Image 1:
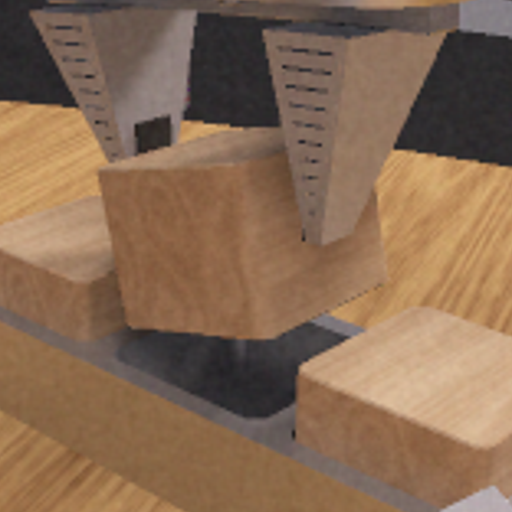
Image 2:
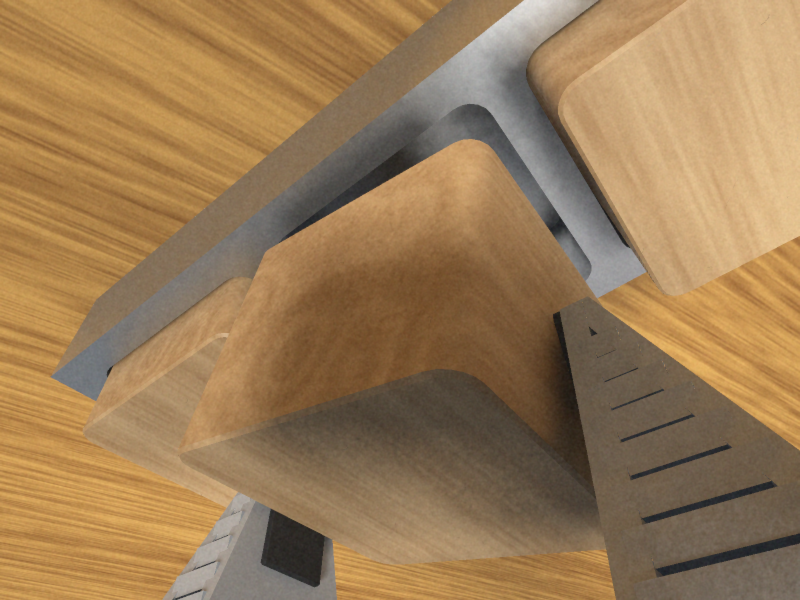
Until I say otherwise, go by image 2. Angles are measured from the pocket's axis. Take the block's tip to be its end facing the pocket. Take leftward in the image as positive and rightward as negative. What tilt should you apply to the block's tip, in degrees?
12.5°
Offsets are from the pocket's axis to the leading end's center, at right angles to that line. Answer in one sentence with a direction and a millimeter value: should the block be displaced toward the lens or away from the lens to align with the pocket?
It should be displaced 3 mm away from the lens.
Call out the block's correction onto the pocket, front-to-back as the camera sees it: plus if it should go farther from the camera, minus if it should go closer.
+3 mm
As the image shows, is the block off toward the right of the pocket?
No
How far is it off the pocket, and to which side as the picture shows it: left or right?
2 mm to the left
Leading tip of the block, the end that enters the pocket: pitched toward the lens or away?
Toward the lens
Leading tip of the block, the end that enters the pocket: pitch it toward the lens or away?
Away
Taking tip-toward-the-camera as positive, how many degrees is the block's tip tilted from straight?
6.7 degrees
